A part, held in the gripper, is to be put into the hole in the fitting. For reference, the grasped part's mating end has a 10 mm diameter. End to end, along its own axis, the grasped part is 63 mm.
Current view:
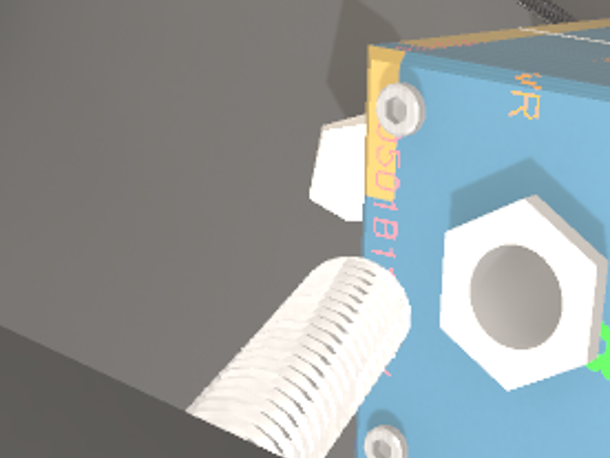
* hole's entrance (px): (515, 297)
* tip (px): (357, 308)
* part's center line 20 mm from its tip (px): (280, 405)
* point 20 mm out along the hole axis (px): (413, 342)
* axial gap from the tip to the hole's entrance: 28 mm
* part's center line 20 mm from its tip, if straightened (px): (209, 364)
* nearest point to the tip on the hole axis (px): (366, 363)
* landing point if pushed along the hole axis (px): (510, 250)
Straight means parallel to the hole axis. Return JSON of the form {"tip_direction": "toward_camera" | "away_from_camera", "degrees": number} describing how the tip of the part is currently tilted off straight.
{"tip_direction": "away_from_camera", "degrees": 12}
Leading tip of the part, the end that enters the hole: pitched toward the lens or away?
Away
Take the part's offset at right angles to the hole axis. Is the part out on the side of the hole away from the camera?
No
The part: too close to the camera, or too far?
Too close
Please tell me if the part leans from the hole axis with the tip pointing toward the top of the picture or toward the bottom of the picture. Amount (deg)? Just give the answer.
up, 14°
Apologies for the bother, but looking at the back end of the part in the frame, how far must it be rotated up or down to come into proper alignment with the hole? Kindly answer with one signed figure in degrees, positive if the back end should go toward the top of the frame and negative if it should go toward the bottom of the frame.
+14°
